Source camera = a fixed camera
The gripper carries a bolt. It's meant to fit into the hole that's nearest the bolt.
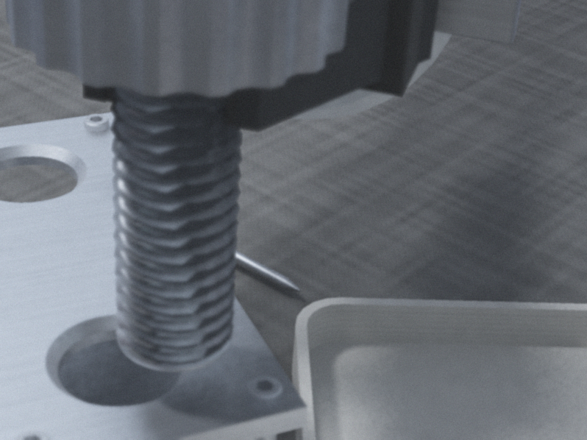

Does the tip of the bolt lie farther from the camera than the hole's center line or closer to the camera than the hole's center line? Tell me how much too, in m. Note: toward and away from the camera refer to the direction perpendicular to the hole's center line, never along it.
Closer, 0.0039 m

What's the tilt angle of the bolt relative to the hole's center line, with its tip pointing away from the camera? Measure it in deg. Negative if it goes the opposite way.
-0.1

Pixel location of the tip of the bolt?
[174, 337]

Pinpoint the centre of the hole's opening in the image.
[119, 358]

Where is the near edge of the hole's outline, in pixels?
[118, 398]

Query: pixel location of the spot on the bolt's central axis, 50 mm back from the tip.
[178, 65]

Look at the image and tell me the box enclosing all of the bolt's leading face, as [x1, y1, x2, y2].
[120, 305, 228, 371]

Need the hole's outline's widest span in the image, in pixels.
124 px

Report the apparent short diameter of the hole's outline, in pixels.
77 px

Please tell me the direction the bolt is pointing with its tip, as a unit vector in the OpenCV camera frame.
[-0.06, 0.85, 0.53]

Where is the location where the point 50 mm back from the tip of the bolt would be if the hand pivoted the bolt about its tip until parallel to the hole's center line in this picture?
[177, 65]

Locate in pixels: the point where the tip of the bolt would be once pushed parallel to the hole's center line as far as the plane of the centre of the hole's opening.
[174, 371]
